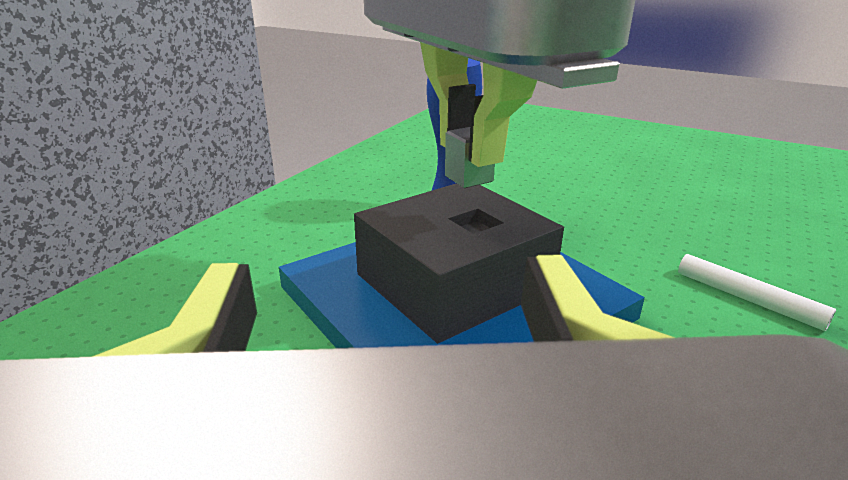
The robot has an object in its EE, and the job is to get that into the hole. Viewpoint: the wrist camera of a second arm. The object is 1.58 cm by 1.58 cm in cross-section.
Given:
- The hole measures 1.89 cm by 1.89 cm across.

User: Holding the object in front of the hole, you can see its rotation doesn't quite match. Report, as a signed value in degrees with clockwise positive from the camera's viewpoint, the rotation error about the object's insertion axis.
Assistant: +7 degrees

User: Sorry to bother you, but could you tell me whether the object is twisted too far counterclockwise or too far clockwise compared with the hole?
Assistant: Clockwise

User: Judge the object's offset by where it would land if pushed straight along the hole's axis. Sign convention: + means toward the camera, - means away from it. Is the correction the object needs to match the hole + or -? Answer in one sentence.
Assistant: The correction is -.

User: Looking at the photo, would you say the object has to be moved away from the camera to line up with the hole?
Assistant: Yes

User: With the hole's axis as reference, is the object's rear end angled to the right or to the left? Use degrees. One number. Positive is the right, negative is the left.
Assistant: -1

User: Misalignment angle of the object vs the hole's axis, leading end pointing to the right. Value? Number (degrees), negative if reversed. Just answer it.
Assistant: 1

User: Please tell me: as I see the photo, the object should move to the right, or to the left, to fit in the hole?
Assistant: To the right

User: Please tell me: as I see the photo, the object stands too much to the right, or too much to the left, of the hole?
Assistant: Too much to the left

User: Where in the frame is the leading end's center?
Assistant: (469, 179)

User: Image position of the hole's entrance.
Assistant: (475, 220)

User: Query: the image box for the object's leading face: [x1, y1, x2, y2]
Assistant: [447, 171, 490, 188]

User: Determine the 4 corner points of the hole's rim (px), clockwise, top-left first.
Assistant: (447, 218), (478, 208), (504, 222), (473, 234)

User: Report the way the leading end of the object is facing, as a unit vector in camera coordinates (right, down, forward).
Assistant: [0.01, 0.86, 0.50]

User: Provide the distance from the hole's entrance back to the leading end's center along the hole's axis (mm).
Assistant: 21.2 mm

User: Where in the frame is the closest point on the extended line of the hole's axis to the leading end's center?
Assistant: (478, 178)

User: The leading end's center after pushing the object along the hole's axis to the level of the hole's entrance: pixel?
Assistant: (466, 222)

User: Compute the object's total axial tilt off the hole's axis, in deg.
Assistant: 1°

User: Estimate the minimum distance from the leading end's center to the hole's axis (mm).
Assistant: 4.6 mm
